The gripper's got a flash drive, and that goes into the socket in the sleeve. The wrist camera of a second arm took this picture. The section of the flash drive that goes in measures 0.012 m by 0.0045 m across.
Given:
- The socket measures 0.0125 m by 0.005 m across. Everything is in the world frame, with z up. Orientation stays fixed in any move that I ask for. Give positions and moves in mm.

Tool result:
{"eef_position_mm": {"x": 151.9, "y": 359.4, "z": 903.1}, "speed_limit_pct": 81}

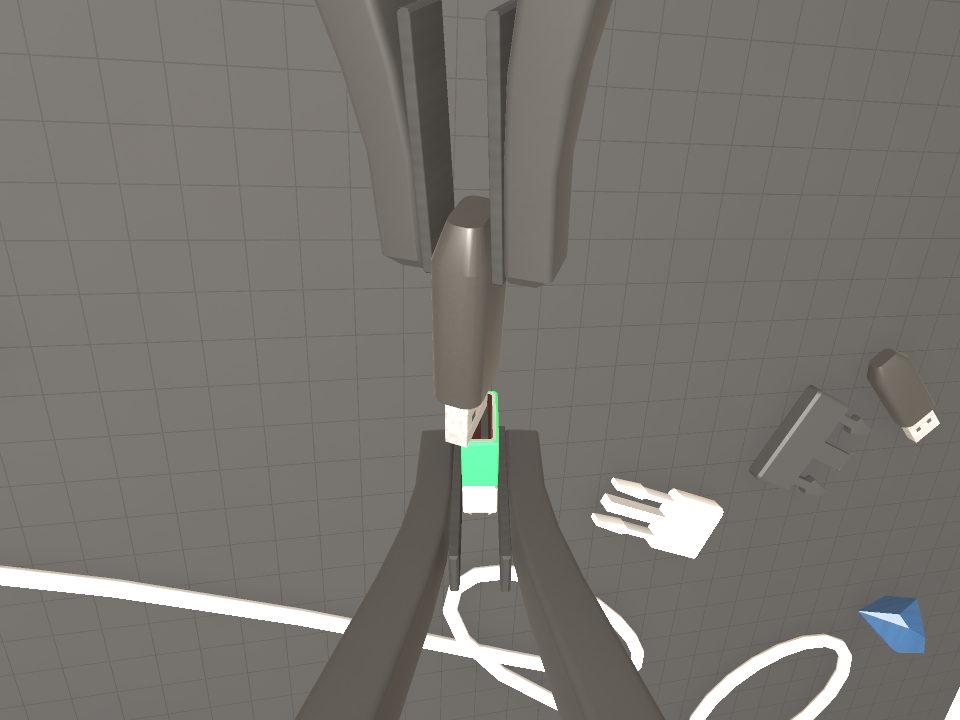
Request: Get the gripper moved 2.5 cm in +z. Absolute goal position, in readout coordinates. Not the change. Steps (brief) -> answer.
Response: Now at {"x": 151.9, "y": 359.4, "z": 903.1}
Move by {"x": 0.0, "y": 0.0, "z": 25.0}
x: 151.9 + 0.0 = 151.9
y: 359.4 + 0.0 = 359.4
z: 903.1 + 25.0 = 928.1
Answer: {"x": 151.9, "y": 359.4, "z": 928.1}
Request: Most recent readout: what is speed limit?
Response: 81%
